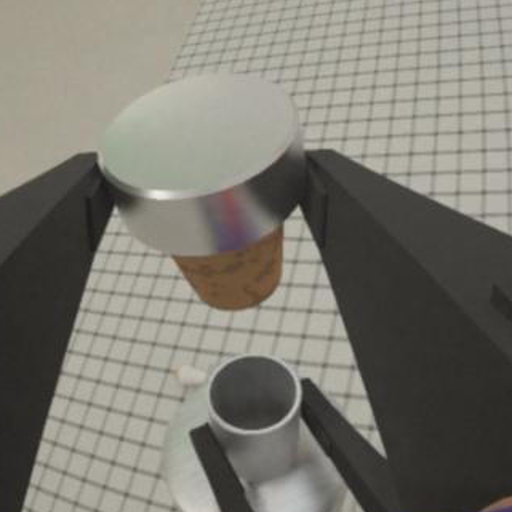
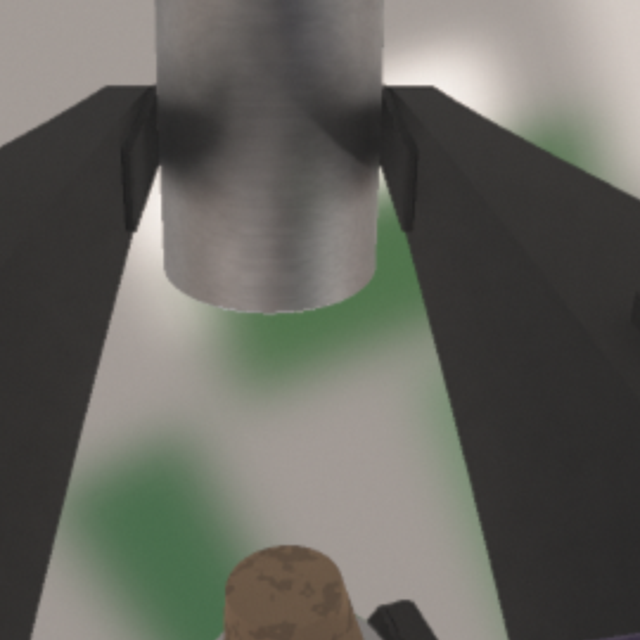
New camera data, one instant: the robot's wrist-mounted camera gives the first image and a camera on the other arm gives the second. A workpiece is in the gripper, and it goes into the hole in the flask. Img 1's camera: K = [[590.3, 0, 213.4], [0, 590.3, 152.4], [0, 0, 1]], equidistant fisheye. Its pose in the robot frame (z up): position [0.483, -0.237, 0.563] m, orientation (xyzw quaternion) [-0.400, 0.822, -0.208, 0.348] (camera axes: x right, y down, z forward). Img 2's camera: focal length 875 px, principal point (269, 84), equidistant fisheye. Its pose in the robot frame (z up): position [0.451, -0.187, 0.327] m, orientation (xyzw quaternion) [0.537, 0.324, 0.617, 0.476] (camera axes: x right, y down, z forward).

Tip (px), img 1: (237, 275)
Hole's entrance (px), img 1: (253, 391)
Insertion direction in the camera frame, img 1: [0.09, 0.78, 0.61]
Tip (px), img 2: (283, 585)
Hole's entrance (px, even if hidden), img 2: (269, 265)
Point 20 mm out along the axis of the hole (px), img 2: (269, 373)
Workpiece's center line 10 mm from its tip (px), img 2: (288, 616)
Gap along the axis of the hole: 68 mm
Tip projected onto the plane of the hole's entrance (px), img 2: (287, 273)
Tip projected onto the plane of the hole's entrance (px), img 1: (250, 402)
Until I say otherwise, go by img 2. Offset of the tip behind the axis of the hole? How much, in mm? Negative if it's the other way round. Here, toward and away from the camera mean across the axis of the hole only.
-3
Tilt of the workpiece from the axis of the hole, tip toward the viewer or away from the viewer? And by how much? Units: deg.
3 degrees toward
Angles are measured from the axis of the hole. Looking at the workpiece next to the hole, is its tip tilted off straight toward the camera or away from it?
Its tip is tilted off toward the camera.
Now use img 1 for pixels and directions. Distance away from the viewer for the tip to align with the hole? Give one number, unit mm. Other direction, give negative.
4
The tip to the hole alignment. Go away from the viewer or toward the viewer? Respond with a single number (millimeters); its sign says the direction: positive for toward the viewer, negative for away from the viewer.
-4
